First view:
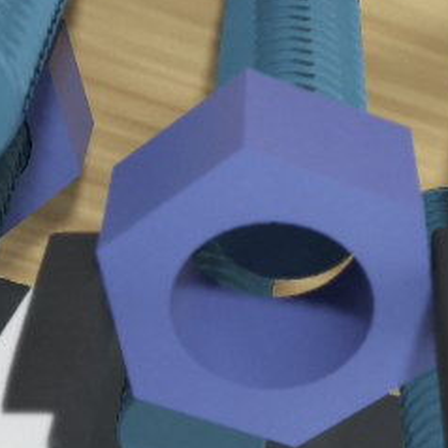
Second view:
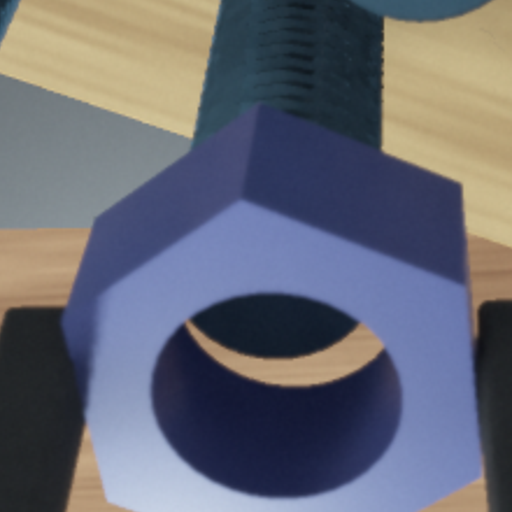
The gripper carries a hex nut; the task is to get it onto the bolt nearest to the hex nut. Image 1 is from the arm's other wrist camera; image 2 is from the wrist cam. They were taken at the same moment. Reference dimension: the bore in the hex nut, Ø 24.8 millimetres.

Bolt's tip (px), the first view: (287, 211)
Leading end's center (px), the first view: (272, 220)
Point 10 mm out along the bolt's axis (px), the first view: (286, 252)
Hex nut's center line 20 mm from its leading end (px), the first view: (271, 307)
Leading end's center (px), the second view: (290, 290)
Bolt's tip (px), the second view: (273, 275)
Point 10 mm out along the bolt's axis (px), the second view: (267, 325)
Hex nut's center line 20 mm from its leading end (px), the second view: (276, 398)
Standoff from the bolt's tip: 0.26 cm
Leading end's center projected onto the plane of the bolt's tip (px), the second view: (291, 278)
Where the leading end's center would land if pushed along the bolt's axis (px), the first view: (272, 209)

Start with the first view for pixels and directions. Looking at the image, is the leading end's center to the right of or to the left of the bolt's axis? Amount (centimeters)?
Left, 0.20 cm

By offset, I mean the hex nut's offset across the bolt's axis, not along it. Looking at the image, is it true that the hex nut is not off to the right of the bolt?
Yes

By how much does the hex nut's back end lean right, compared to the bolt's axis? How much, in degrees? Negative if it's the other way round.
+1
